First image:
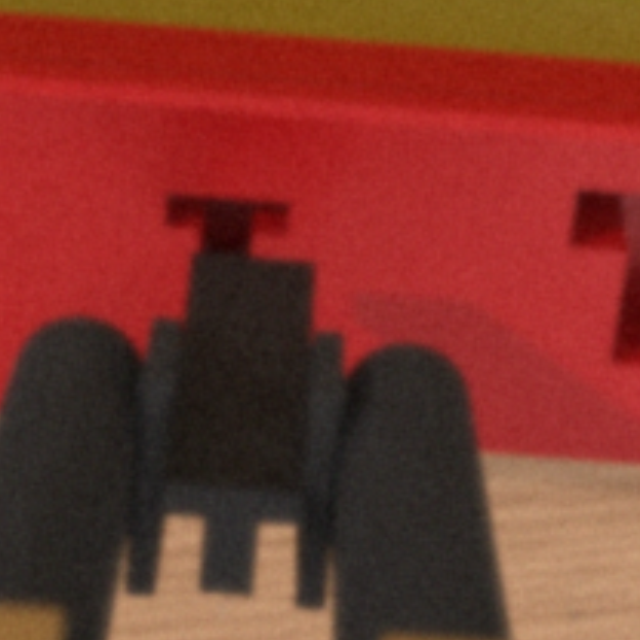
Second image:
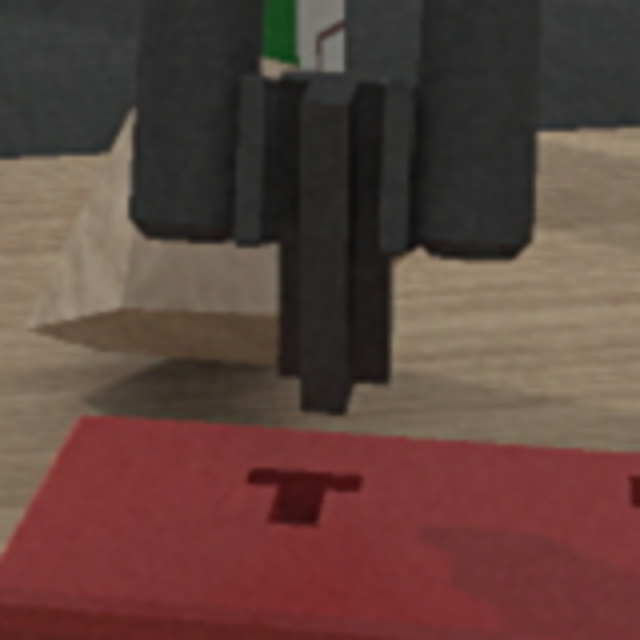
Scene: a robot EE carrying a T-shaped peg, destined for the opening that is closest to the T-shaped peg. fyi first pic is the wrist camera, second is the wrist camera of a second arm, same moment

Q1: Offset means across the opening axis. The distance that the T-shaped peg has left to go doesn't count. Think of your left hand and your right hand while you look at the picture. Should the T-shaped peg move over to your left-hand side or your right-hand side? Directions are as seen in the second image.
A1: It should move over to the left-hand side.
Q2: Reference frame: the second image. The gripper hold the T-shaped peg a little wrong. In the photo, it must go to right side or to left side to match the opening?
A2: Left side
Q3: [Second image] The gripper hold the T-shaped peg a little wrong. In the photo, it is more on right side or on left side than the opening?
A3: Right side
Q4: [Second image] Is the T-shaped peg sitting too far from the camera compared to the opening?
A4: Yes
